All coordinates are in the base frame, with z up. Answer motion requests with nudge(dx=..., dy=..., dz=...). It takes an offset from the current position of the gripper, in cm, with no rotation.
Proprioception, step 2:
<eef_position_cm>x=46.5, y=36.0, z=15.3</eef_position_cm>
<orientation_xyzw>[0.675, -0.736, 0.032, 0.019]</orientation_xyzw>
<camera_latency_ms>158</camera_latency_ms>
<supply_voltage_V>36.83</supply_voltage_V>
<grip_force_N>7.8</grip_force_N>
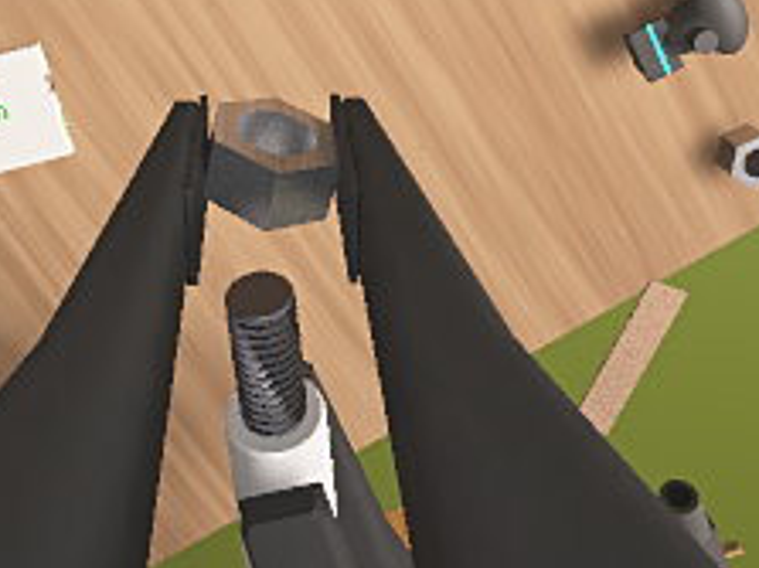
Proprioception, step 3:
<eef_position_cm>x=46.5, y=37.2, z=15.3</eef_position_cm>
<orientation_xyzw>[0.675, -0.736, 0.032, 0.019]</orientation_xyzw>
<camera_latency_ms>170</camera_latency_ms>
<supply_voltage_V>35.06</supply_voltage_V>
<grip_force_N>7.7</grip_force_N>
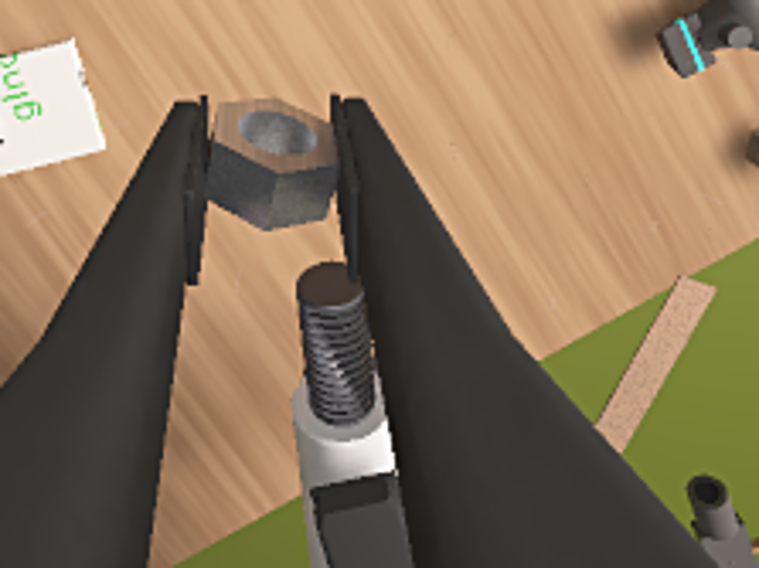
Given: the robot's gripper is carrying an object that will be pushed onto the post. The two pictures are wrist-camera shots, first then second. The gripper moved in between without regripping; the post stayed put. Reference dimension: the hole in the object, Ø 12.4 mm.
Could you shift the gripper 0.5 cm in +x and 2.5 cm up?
nudge(dx=0.5, dy=0.0, dz=2.5)
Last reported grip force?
7.7 N
